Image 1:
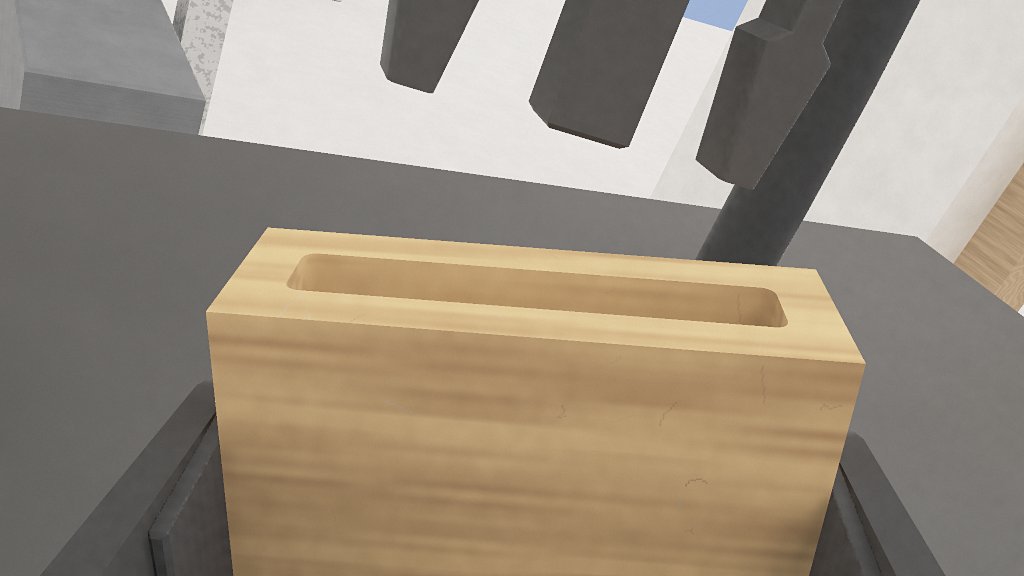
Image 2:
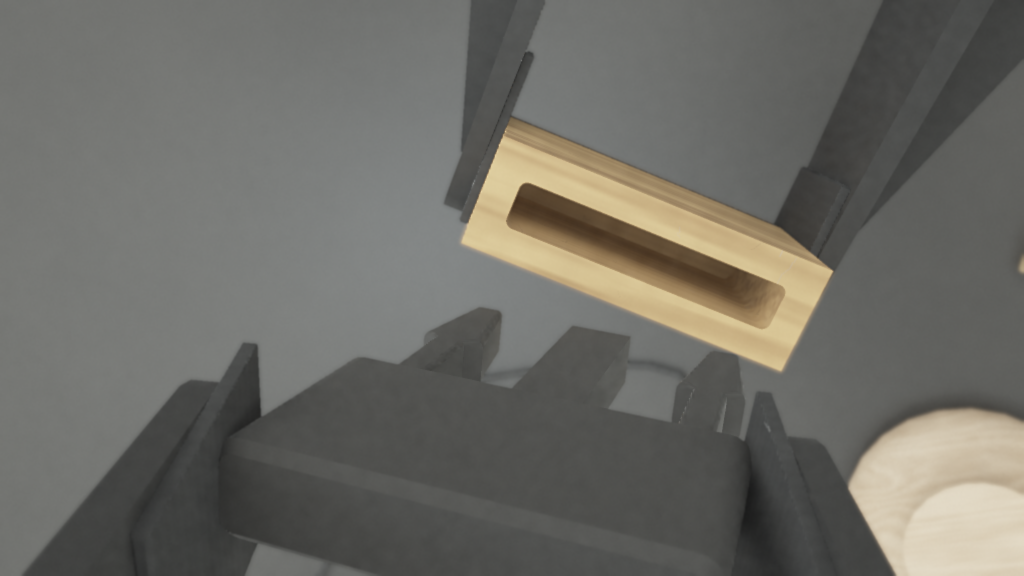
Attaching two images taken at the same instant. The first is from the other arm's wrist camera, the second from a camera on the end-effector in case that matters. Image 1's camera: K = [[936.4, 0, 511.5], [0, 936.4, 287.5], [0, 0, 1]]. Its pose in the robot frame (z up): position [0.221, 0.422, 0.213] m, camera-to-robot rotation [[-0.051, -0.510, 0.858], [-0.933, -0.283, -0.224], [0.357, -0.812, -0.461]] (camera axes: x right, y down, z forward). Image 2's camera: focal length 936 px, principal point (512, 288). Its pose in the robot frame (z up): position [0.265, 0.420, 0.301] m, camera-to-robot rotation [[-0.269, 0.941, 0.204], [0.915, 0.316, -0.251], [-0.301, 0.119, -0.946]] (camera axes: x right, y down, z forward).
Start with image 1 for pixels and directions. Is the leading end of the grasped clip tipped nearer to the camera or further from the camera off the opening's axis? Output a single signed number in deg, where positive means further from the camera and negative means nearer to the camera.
-6

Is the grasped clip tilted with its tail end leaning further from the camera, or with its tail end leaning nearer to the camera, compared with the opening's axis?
further

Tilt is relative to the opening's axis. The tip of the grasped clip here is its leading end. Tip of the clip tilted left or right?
Left

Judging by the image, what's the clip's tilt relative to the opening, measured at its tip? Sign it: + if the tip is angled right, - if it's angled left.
-16°

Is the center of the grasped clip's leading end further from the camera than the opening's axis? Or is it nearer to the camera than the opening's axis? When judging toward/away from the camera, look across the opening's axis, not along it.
further

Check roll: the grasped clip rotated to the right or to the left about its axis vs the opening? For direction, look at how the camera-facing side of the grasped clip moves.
right

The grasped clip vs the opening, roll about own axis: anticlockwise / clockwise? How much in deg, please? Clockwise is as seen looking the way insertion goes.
17 degrees anticlockwise

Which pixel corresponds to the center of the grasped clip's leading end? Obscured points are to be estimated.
(575, 129)

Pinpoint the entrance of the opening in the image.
(536, 288)

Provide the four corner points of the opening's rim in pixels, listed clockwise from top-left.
(304, 252), (774, 288), (791, 328), (282, 288)

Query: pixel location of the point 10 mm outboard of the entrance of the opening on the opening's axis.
(546, 164)

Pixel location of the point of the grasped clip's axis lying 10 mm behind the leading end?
(621, 11)

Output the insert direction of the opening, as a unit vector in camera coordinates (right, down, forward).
[-0.06, 0.89, 0.46]

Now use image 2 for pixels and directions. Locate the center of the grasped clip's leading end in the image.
(599, 352)

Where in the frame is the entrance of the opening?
(646, 257)

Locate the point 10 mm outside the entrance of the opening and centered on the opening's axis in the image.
(655, 276)

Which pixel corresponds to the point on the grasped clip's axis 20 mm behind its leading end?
(554, 410)

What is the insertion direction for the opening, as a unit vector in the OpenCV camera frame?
[0.03, -0.26, 0.96]

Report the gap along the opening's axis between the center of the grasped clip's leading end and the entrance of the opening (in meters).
0.0092

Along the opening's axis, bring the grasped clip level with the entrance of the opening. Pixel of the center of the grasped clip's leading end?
(595, 329)

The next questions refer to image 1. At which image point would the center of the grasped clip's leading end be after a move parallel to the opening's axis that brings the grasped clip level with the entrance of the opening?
(566, 230)

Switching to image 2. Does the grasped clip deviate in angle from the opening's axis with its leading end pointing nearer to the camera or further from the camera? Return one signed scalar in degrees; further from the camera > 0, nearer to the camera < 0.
7

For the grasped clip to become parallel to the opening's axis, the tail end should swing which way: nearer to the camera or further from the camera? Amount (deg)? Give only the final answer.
7 degrees further
